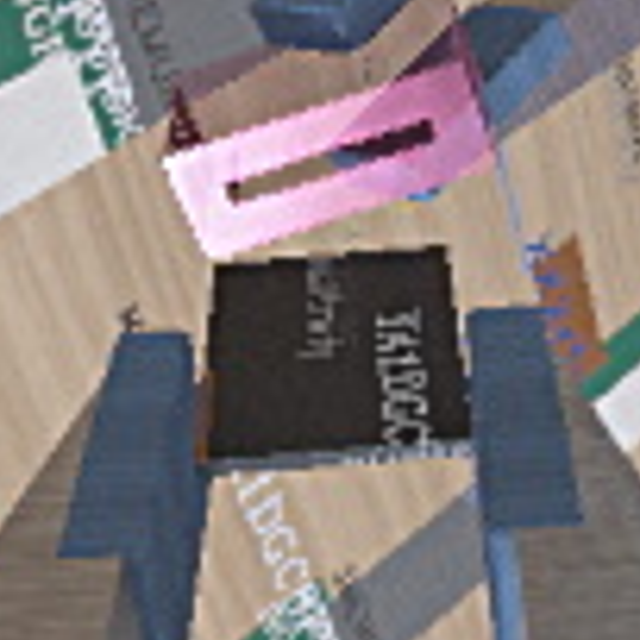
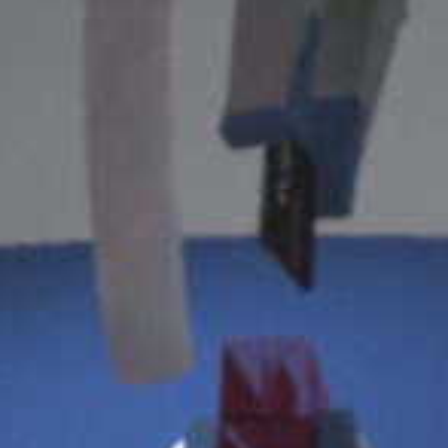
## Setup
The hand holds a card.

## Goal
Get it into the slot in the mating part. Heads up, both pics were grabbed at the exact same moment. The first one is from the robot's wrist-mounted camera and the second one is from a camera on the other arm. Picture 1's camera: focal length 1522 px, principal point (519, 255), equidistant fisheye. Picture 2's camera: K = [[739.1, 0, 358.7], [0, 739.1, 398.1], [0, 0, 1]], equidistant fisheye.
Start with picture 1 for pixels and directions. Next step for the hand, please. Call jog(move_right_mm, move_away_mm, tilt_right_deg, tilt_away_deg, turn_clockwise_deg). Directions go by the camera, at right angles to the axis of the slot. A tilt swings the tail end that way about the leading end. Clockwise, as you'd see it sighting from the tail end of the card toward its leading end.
jog(-0.1, 0.0, 0, 0, -15)
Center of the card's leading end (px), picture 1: (331, 261)
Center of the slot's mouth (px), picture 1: (329, 163)
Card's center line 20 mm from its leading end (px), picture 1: (333, 376)
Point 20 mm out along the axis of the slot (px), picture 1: (330, 254)
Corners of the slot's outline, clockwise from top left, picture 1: (226, 186), (427, 121), (434, 140), (234, 204)
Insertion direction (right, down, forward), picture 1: [-0.11, -0.52, 0.85]
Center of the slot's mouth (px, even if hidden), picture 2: (281, 370)
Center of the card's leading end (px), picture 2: (286, 269)
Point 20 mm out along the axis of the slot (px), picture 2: (286, 276)
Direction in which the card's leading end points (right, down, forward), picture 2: [-0.01, 0.96, -0.27]
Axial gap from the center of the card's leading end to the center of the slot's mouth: 21.5 mm
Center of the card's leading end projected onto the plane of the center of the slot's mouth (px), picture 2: (281, 370)
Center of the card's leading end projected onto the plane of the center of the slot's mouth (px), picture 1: (330, 163)
